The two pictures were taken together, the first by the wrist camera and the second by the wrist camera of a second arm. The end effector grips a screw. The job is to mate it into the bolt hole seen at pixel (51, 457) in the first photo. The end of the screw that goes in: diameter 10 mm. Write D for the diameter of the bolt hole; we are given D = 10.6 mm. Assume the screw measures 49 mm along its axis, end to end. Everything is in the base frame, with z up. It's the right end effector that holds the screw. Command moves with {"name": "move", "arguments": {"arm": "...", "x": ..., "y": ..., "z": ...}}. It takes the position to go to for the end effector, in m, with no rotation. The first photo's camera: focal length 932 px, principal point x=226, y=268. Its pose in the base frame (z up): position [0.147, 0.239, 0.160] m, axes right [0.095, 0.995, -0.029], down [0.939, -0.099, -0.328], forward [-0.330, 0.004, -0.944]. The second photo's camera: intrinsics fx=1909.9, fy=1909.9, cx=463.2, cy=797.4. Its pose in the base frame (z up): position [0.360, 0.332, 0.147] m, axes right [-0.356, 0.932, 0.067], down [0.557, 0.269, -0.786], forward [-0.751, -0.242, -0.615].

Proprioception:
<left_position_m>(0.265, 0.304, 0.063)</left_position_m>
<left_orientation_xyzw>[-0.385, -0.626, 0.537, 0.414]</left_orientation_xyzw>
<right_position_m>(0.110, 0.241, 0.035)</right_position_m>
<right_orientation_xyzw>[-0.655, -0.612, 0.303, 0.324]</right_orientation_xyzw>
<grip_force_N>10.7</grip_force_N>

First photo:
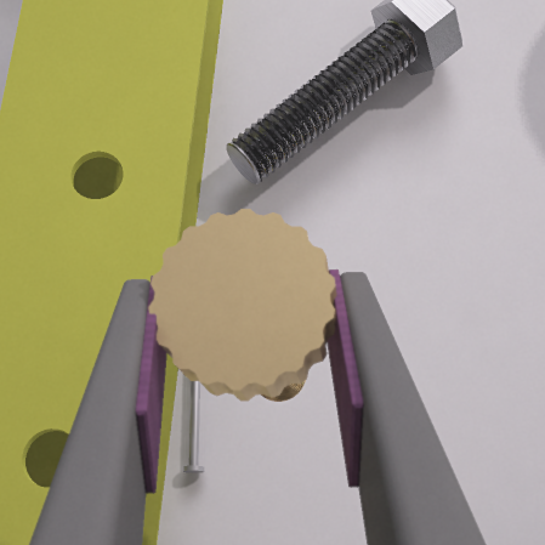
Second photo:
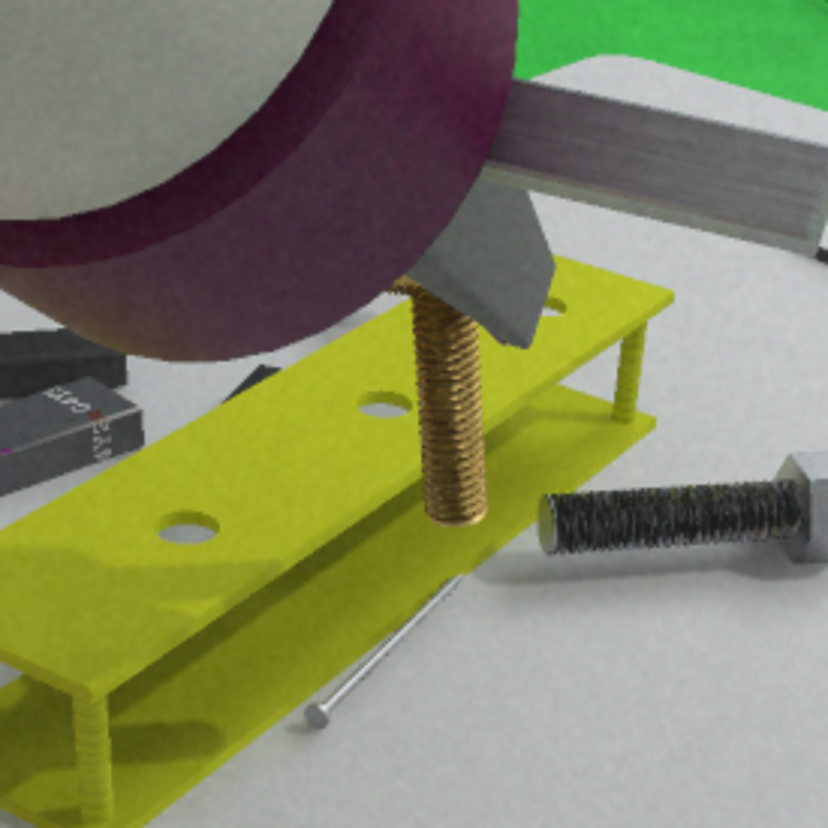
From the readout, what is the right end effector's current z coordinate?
0.035 m

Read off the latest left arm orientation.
[-0.385, -0.626, 0.537, 0.414]

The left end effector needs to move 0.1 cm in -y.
{"name": "move", "arguments": {"arm": "left", "x": 0.265, "y": 0.303, "z": 0.063}}

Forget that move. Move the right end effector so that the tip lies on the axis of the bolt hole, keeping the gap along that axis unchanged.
{"name": "move", "arguments": {"arm": "right", "x": 0.119, "y": 0.199, "z": 0.035}}
